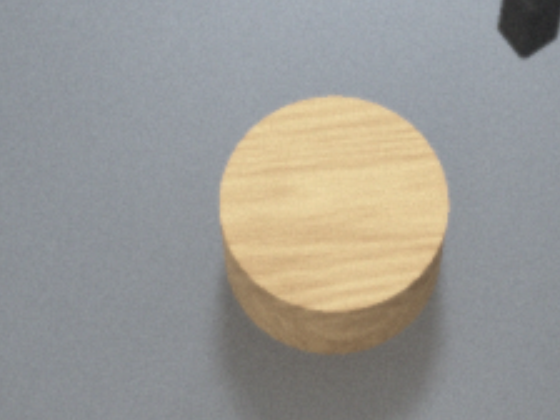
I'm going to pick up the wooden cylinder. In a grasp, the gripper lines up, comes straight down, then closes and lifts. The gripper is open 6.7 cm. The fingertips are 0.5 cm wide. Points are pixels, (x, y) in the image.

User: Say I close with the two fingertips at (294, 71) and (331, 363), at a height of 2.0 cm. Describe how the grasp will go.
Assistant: It's held firmly, and lifts cleanly.
